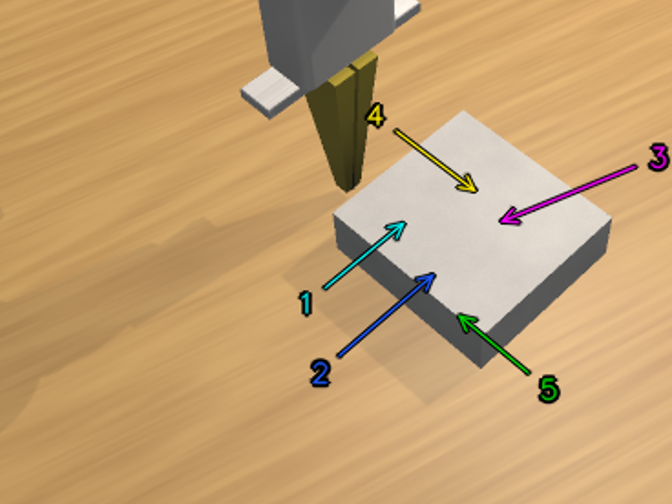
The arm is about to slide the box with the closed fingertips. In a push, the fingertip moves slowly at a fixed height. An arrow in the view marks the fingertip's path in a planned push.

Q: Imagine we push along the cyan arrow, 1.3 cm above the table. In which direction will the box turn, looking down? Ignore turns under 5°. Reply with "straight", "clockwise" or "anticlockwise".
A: clockwise
